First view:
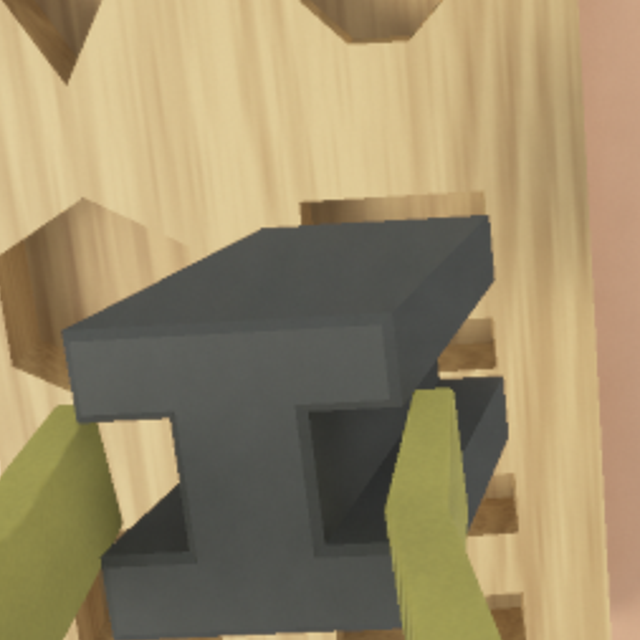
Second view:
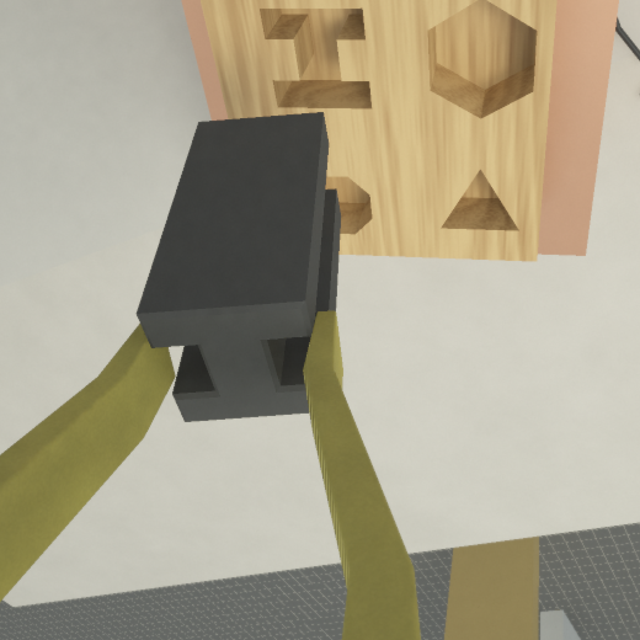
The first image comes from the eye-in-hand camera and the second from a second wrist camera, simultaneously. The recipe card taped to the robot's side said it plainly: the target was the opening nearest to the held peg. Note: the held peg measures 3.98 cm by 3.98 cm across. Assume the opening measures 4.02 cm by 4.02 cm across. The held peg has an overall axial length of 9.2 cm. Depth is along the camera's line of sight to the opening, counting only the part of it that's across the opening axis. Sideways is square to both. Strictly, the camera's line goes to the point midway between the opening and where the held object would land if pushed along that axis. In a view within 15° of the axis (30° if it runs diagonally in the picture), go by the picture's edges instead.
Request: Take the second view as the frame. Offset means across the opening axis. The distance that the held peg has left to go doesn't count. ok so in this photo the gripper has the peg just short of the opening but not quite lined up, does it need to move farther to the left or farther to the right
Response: farther to the left
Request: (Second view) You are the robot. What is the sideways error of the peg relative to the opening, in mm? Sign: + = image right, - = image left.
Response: +3.4 mm
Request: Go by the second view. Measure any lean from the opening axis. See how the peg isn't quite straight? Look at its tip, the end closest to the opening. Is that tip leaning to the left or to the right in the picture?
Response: Left
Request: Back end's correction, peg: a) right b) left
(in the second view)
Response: b
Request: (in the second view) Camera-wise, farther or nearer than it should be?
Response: Farther
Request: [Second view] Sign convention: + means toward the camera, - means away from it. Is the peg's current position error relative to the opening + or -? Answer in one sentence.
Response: The error is -.
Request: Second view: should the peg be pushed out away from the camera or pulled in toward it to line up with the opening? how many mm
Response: pulled in toward the camera, 5.0 mm
